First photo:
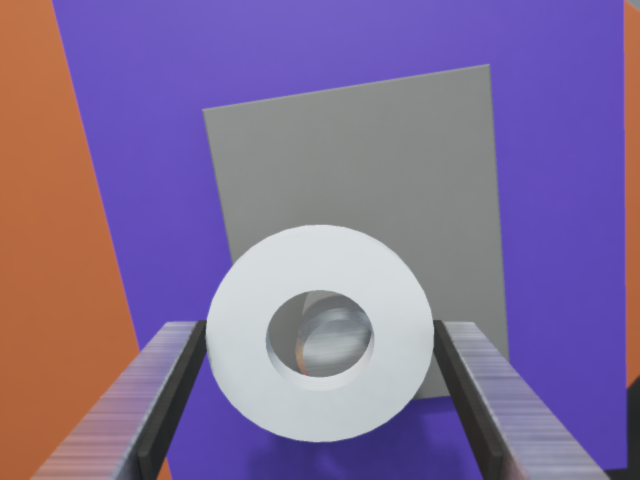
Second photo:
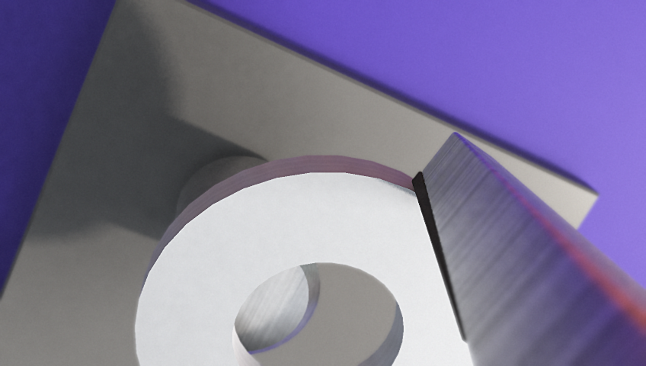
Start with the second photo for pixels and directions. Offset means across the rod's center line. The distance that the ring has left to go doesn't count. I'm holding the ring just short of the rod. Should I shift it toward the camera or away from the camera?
I should shift it toward the camera.
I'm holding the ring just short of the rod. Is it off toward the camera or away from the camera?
It's off away from the camera.
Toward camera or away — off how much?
1.6 mm away from the camera.
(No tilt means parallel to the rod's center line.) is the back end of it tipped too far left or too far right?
left
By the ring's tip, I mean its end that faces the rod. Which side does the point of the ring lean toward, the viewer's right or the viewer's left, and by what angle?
The viewer's right, 2°
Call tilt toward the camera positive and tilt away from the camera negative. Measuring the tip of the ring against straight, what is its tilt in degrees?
+2°
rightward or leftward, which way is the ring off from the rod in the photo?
rightward
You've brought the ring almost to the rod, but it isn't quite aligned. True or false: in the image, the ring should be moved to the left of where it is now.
True
